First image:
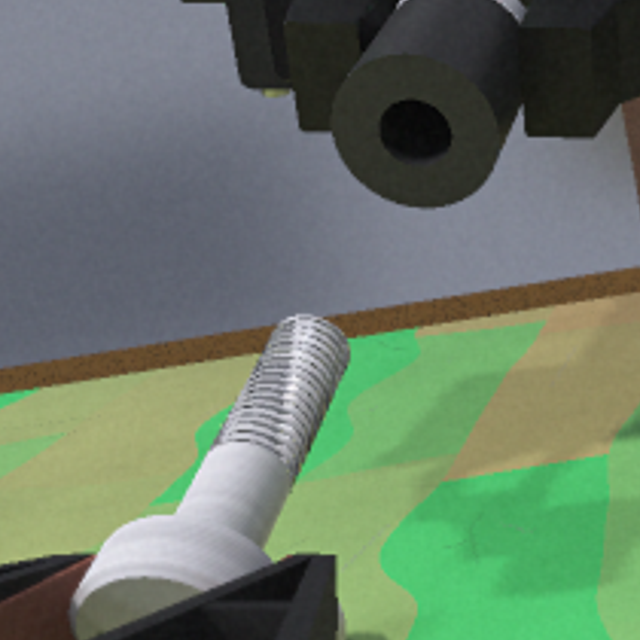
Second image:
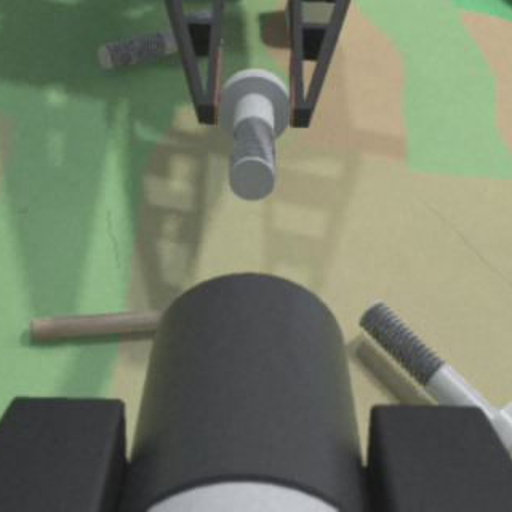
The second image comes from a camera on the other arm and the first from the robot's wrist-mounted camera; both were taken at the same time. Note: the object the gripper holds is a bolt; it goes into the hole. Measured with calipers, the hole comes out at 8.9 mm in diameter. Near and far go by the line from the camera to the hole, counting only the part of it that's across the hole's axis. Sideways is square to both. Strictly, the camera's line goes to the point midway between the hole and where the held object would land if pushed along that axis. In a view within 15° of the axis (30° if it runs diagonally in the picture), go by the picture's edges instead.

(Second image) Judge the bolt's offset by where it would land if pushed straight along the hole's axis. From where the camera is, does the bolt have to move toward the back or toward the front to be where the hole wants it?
front

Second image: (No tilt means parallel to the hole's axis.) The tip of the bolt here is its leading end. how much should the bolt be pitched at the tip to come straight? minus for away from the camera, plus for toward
-3°

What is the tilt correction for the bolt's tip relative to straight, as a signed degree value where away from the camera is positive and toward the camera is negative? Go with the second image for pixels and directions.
+3°
